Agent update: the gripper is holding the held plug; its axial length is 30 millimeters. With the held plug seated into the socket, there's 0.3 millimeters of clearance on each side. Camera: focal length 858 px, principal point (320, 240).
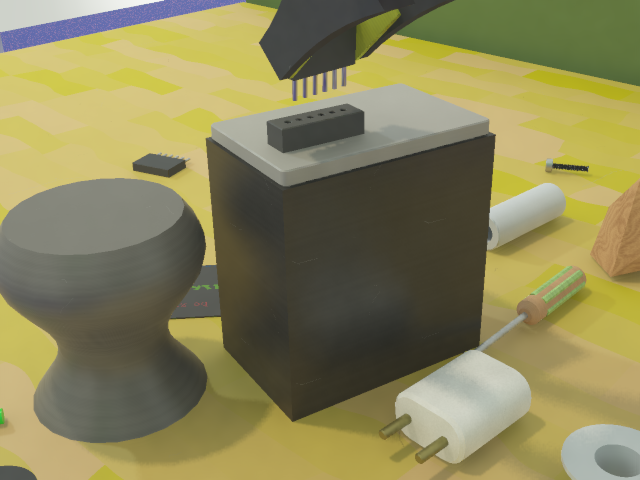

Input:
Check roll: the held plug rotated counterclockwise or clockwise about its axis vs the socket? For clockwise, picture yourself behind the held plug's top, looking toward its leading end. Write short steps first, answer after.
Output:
Across its leading end, its midline runs from (293, 100) to (345, 85)
Matched to the socket, that would run from (289, 98) to (348, 87)
So it's rolled about 11° counterclockwise
Final answer: Counterclockwise
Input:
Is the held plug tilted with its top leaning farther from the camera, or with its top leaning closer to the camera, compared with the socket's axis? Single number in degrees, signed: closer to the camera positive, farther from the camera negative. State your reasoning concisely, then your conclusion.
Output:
If it were straight, the held plug would be seen about 72° from end-on
It's seen about 71° from end-on
Its top leans 72 - 71 = 1° closer to the camera, so its leading end points farther from the camera
Final answer: 1
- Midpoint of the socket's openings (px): (316, 115)
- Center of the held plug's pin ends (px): (319, 92)
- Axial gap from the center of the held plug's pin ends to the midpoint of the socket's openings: 10.1 mm
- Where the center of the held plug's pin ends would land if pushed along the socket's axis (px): (320, 117)
